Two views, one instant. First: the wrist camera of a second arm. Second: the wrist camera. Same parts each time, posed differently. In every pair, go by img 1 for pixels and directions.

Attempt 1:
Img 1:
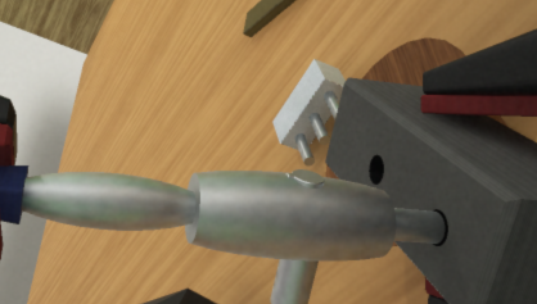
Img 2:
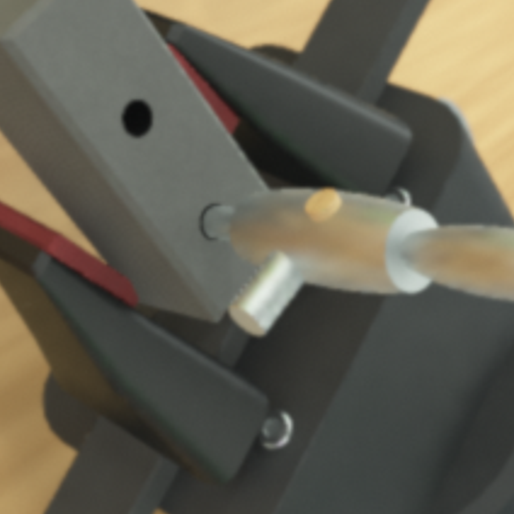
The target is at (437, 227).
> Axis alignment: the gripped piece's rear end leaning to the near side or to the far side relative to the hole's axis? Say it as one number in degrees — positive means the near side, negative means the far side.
0
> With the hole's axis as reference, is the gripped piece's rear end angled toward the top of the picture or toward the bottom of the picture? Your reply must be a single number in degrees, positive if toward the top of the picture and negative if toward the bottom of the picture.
0
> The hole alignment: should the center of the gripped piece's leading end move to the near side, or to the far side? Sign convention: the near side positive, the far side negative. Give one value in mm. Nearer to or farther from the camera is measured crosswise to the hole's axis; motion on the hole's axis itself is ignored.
0.0

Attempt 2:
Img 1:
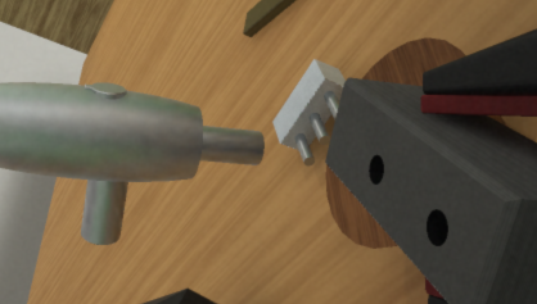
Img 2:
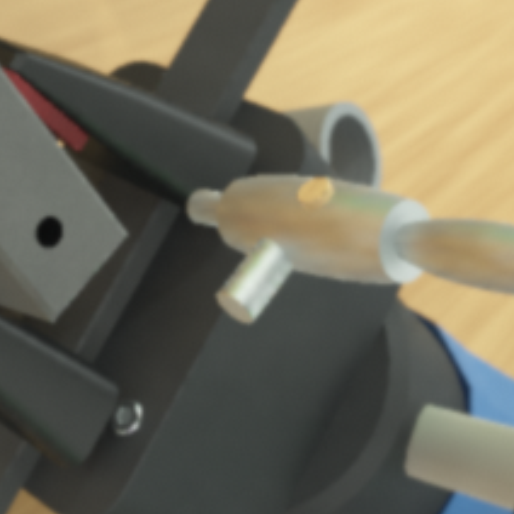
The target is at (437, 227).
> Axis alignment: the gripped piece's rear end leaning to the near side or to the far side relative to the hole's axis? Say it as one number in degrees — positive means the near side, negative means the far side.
+2
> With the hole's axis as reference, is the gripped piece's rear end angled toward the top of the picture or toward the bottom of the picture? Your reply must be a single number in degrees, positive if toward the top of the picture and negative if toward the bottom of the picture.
0
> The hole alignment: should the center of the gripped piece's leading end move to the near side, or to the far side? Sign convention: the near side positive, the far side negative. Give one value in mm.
-2.8

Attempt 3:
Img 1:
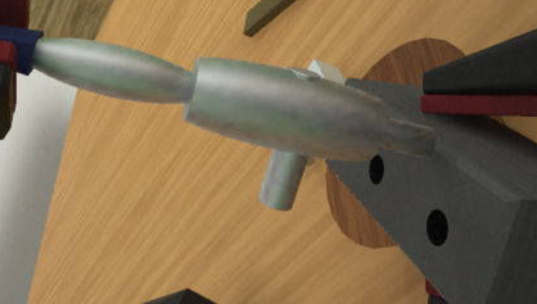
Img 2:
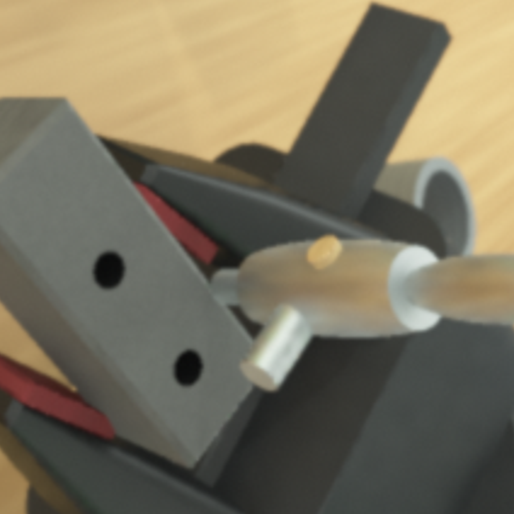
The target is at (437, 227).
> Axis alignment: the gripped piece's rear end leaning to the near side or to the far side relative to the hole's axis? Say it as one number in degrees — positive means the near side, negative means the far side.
-4
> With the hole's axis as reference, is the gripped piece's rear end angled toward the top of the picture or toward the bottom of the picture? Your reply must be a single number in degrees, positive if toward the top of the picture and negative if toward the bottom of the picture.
+7
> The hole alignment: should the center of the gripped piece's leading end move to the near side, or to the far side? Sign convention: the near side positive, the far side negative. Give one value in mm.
+0.3

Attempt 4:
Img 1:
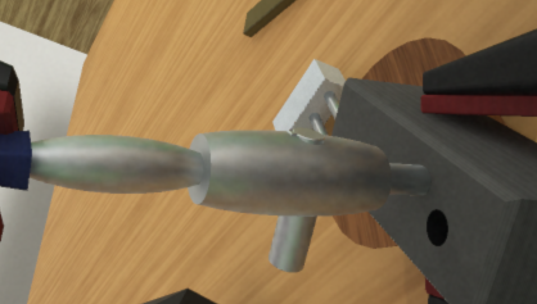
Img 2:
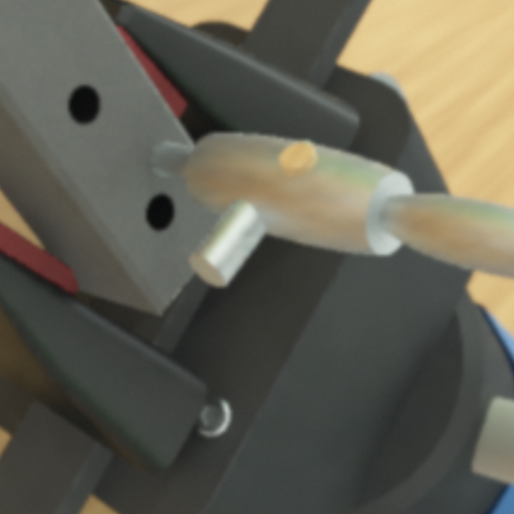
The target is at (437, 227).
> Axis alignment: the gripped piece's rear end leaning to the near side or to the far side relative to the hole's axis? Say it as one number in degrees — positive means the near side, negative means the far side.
+8
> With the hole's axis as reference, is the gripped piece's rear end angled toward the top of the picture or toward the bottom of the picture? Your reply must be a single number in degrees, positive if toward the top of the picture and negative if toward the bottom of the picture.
-2
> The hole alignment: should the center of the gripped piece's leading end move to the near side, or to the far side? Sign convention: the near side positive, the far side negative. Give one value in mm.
+2.6
